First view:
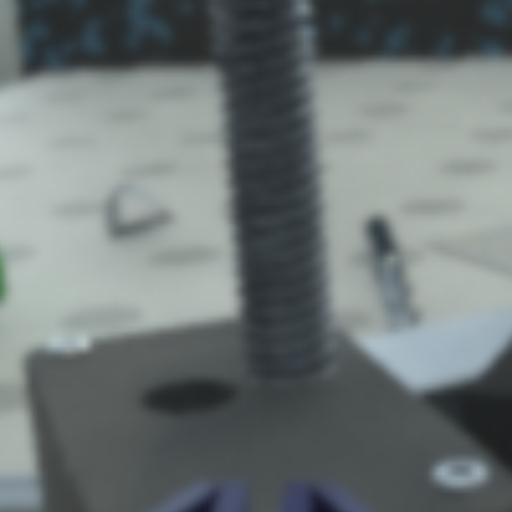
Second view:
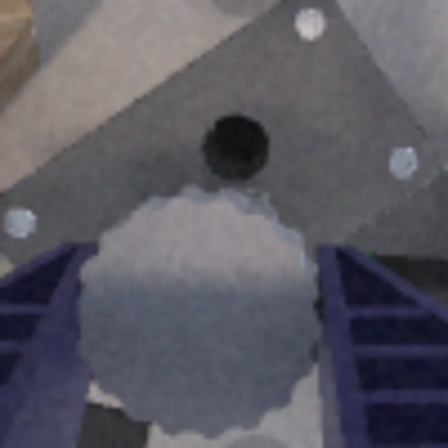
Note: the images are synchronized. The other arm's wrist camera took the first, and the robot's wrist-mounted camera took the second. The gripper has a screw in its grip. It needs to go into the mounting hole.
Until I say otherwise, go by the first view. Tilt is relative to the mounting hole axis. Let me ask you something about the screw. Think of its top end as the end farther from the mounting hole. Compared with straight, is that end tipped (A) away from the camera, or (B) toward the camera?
B
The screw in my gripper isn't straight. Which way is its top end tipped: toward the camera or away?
Toward the camera.
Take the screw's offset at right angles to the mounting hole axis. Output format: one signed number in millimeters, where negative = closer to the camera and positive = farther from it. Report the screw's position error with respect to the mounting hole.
-2.3
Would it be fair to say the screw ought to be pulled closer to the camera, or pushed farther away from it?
pushed
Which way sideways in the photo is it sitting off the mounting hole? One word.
right
